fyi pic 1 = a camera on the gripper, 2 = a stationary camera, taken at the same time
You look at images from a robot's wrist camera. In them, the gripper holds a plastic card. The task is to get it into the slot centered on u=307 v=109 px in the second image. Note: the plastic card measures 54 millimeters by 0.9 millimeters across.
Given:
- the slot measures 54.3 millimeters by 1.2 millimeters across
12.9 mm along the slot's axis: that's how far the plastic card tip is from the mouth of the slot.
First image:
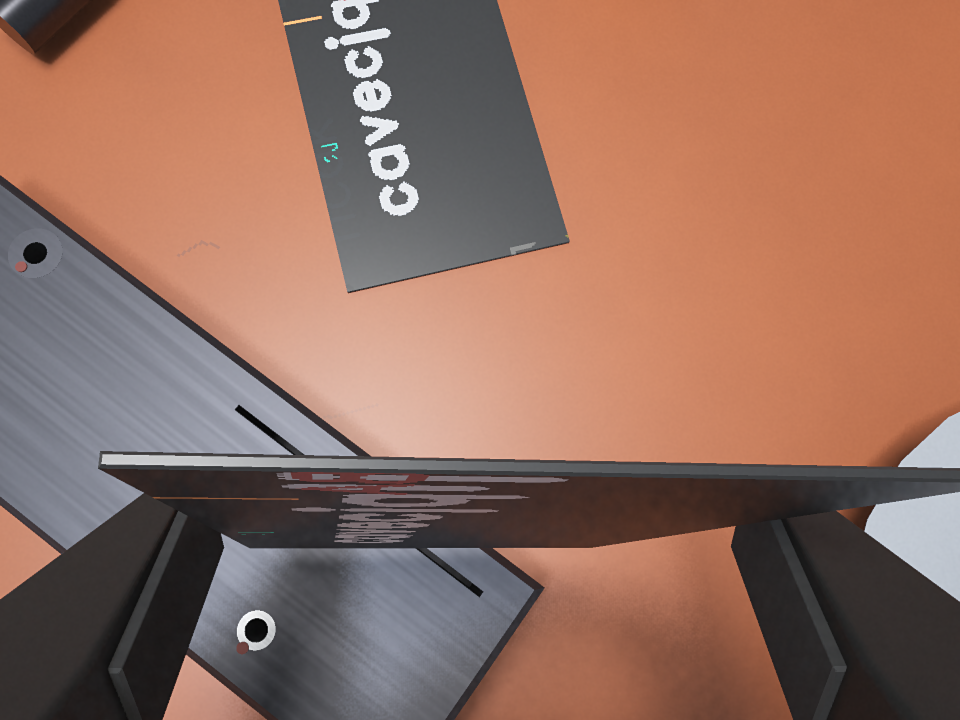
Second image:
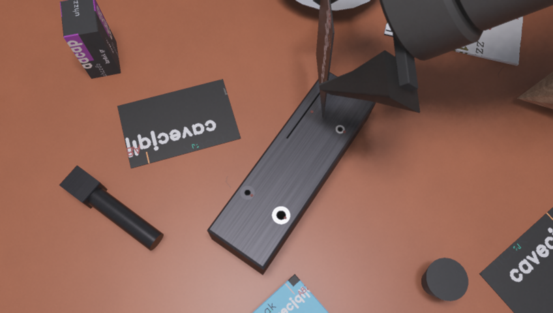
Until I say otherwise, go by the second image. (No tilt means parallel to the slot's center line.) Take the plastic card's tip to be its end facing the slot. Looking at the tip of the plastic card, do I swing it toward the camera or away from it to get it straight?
Away
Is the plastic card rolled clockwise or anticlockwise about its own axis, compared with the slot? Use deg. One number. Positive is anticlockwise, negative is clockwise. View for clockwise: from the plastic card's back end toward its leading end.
37
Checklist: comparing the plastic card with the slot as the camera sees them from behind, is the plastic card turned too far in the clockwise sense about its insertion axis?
No
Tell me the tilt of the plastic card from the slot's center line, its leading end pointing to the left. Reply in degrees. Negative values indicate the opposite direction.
-5
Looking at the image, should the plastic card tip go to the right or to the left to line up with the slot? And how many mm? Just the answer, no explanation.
4.3 mm left
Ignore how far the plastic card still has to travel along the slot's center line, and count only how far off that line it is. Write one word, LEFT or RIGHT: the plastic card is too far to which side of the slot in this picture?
RIGHT
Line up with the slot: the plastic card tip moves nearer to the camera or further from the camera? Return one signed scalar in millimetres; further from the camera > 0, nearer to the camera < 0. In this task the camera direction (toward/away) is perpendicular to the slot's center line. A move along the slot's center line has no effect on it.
-13.9
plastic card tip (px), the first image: [426, 545]
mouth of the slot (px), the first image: [357, 499]
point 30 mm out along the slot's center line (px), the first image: [338, 487]
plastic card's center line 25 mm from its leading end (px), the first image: [449, 535]
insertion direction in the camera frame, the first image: [-0.06, 0.23, 0.97]
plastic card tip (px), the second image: [319, 85]
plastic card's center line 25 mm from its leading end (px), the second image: [321, 63]
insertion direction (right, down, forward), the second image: [-0.02, 0.34, 0.94]
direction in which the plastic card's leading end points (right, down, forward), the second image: [0.03, 0.45, 0.89]
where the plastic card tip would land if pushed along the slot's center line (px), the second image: [317, 93]
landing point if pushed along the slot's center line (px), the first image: [426, 545]
